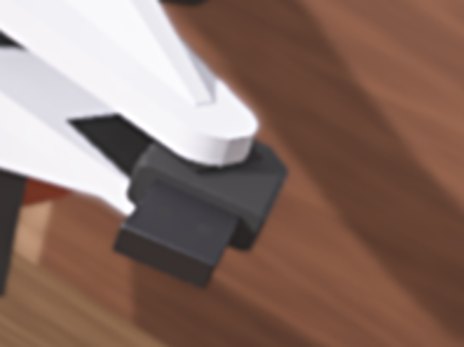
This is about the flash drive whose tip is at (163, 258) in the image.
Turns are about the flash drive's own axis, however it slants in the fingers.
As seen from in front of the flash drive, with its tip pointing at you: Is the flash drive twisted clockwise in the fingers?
Yes
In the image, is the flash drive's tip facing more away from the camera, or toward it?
Toward
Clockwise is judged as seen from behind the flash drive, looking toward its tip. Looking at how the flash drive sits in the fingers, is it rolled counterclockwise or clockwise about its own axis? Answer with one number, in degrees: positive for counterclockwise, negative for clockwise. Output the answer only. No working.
5
